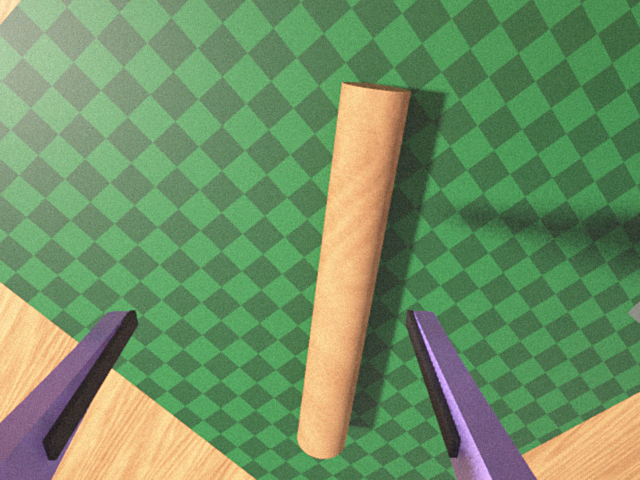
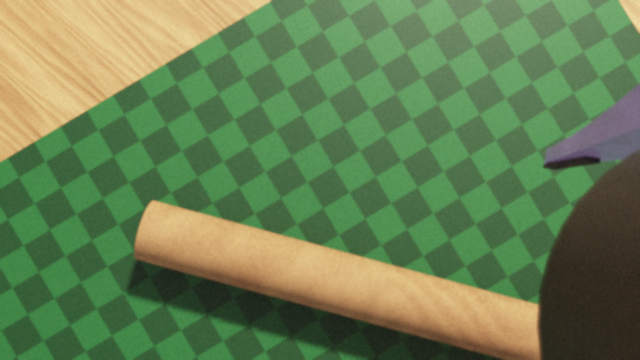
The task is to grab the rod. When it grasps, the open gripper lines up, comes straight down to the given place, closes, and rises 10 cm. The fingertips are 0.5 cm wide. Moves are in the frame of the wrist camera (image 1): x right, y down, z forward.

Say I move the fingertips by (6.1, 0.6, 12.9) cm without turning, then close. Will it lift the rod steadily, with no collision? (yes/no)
no

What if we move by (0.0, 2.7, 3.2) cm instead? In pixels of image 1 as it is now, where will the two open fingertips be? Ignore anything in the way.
(177, 380) and (387, 379)
